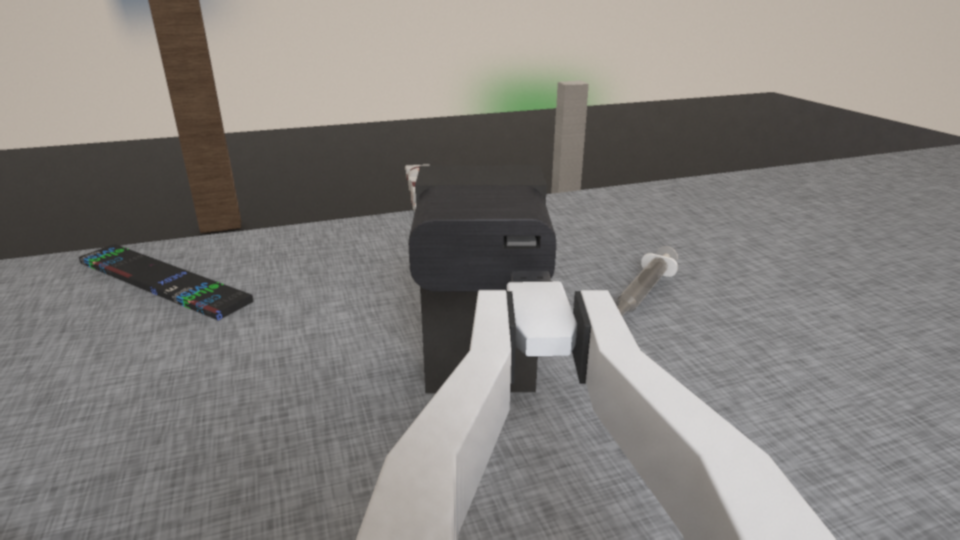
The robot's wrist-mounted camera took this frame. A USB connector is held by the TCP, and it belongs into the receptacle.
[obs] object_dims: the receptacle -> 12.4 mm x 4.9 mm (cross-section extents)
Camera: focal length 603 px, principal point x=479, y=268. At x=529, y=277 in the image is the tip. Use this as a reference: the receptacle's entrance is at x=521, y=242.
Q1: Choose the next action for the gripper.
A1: Tilt the USB connector's rear end 3 degrees away from the camera, pivoting on its tip. Move the USB connector 9.8 mm towards the camera. Then guide it straight in.

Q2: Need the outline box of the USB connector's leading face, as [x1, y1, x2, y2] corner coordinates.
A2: [511, 270, 548, 283]

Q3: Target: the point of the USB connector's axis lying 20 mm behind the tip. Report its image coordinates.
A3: x=537, y=304

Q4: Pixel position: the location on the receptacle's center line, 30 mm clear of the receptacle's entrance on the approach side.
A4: x=529, y=284

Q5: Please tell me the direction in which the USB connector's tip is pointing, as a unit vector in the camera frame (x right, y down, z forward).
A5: [-0.04, -0.40, 0.92]

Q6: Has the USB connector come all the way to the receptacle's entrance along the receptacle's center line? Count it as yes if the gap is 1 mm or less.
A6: no

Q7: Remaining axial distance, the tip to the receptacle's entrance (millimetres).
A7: 6.8 mm

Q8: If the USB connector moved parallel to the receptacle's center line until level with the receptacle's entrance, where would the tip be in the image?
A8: x=527, y=267

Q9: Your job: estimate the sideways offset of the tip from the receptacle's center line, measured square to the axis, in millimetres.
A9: 9.8
